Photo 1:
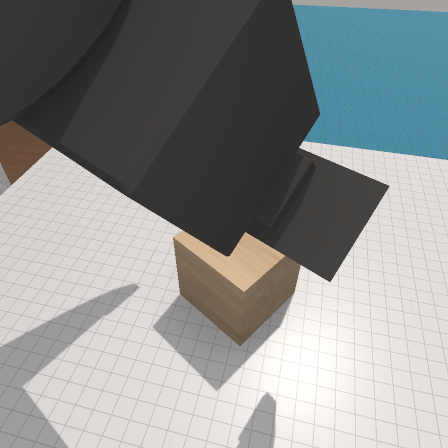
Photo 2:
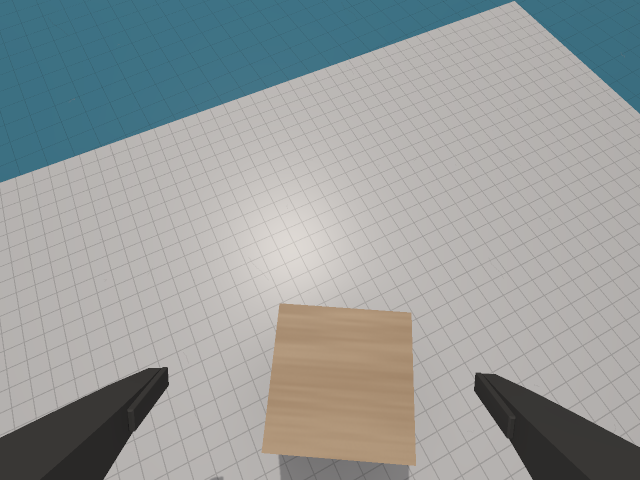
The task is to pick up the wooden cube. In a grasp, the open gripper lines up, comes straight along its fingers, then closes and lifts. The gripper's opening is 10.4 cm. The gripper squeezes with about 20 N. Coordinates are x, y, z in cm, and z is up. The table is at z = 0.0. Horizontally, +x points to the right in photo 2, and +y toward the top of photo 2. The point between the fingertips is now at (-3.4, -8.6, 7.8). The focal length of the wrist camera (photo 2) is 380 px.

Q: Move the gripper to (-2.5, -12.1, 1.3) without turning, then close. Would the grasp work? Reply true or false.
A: false

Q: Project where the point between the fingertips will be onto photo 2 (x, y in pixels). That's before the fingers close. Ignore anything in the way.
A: (339, 473)

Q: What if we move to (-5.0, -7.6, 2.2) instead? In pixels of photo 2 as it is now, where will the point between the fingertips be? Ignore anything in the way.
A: (288, 368)

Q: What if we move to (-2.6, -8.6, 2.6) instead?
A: (337, 389)
